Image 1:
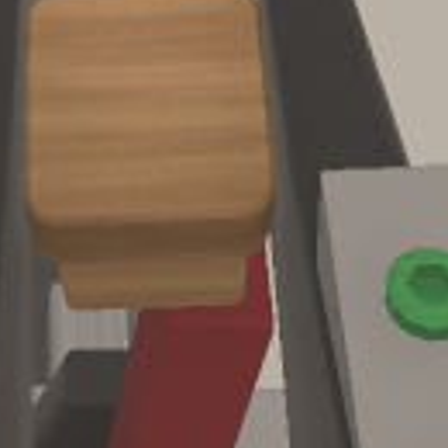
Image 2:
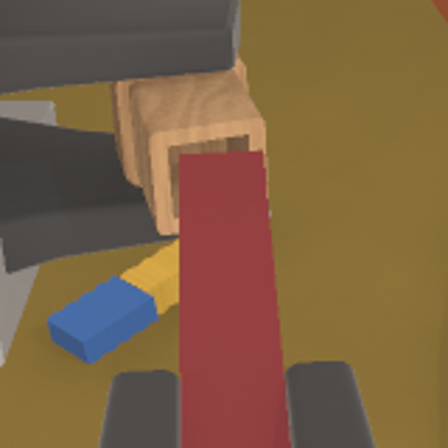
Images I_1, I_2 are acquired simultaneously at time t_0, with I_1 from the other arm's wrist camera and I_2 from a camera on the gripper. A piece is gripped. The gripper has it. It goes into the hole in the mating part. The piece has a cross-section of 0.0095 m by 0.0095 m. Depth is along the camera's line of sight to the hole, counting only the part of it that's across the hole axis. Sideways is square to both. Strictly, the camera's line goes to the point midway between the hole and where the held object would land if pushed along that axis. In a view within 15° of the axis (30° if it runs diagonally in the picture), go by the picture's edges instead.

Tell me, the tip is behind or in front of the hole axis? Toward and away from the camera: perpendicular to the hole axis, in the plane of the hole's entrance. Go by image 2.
In front
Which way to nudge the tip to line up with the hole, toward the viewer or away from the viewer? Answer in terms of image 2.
Away
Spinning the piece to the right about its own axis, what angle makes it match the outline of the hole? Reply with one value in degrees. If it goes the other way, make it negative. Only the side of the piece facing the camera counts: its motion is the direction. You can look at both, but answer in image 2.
0
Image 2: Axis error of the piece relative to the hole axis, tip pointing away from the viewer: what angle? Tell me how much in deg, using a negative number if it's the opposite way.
-4
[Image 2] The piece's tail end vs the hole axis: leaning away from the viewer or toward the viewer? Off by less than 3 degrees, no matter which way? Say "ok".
Away
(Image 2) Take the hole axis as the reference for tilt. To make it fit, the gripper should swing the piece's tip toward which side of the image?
Left
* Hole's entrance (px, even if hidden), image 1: [151, 217]
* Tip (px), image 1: [216, 272]
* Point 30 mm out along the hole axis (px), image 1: [155, 328]
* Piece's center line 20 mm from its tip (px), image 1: [185, 382]
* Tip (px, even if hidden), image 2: [222, 183]
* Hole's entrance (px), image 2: [210, 177]
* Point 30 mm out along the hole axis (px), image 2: [272, 309]
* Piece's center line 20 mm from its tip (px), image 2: [228, 302]
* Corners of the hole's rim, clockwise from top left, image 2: [167, 146], [248, 134], [252, 206], [173, 219]
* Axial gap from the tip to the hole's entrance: 1.17 cm
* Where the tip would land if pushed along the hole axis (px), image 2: [201, 138]
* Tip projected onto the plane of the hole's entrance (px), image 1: [218, 225]
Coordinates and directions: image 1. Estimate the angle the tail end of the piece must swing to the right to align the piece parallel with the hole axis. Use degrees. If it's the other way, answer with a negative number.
8
